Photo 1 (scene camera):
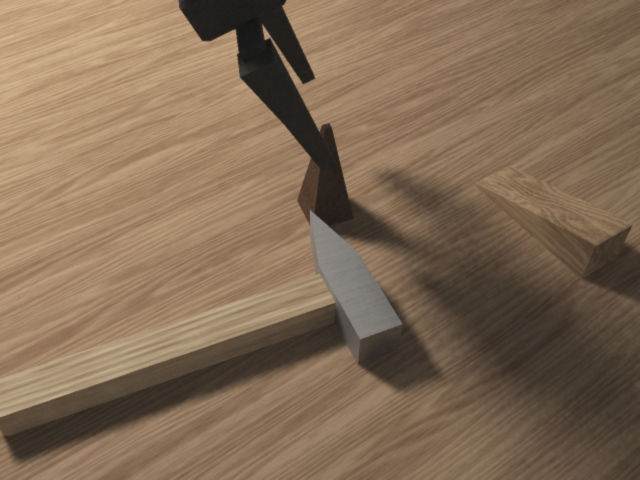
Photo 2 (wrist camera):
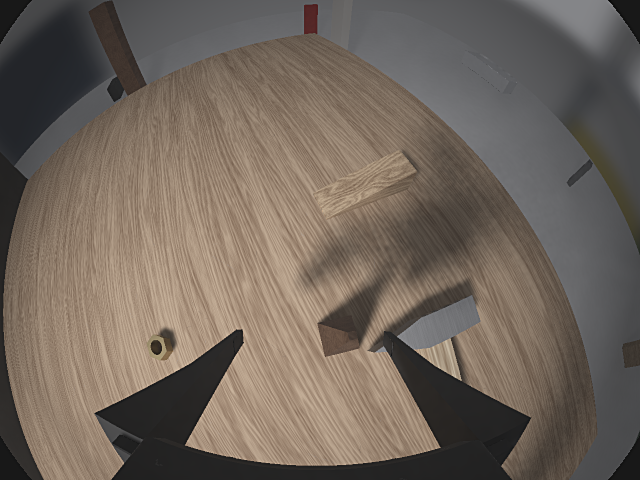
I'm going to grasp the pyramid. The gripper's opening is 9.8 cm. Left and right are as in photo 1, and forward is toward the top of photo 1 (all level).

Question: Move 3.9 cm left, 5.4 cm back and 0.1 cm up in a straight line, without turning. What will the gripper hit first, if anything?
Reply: Nothing
